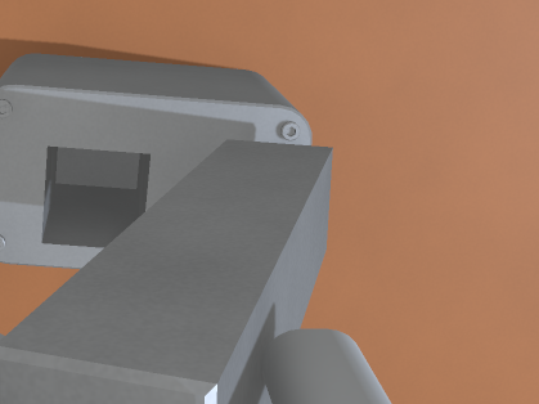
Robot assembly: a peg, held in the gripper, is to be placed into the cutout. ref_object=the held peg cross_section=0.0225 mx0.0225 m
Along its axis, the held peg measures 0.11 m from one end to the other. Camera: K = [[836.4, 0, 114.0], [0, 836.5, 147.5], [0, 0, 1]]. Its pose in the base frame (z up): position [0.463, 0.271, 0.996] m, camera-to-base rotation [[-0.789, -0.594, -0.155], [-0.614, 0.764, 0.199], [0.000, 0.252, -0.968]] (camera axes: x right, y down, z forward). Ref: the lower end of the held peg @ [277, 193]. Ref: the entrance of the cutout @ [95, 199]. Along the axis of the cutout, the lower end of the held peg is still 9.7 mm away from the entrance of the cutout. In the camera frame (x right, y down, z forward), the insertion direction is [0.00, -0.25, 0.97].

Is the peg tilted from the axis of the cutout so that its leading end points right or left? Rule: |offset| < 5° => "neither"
Right
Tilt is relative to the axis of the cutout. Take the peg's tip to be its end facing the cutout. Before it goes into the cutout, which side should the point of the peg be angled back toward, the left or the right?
It should be angled back toward the left.
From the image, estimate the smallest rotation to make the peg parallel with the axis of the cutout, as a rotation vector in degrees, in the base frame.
[10, -17, 0]
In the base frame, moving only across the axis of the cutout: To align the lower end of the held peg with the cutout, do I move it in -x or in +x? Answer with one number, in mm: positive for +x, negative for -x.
29
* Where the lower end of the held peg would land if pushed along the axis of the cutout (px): [269, 180]
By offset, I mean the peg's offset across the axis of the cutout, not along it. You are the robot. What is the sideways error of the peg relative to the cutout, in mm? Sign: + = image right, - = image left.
+40 mm
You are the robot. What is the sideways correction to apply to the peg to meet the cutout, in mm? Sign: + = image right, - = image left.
-40 mm
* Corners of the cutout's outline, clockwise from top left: [47, 146], [150, 154], [141, 250], [41, 243]
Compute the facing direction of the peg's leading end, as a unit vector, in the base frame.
[-0.29, -0.18, -0.94]
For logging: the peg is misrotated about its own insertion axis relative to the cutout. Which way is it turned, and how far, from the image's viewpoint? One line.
counterclockwise 5 degrees
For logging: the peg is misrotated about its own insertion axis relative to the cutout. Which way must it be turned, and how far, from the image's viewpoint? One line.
clockwise 5 degrees
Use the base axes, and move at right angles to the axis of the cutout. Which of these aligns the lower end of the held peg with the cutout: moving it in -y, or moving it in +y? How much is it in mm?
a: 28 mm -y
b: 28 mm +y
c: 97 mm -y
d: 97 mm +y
b
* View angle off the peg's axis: 17°
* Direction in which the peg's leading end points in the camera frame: [0.34, -0.20, 0.92]
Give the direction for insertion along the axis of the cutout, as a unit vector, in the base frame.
[0.00, 0.00, -1.00]
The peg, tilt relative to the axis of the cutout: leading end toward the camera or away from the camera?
Away
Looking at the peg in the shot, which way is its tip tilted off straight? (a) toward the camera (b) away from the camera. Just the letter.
b
